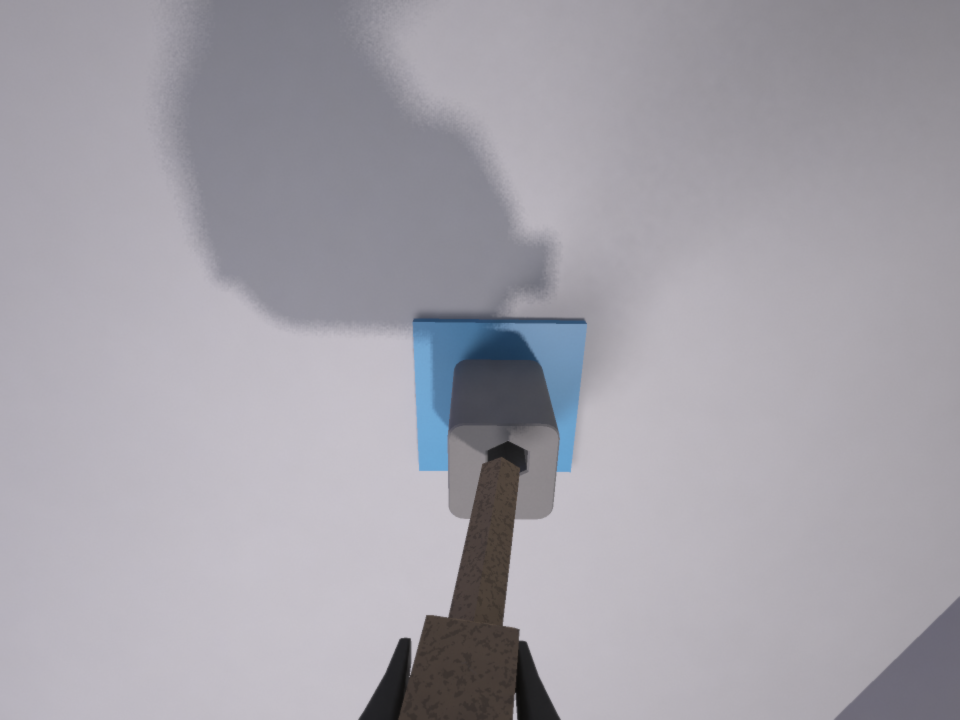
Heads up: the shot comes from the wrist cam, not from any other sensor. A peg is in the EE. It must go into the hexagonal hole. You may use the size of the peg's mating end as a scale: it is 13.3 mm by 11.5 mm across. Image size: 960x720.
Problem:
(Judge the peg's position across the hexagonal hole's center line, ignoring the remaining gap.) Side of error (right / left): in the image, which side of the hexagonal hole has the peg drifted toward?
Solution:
Left

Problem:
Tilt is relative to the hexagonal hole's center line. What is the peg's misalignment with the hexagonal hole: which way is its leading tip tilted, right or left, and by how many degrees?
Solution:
Right, 8 degrees

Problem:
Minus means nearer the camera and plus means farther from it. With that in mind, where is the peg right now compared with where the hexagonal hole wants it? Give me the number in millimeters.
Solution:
-5 mm
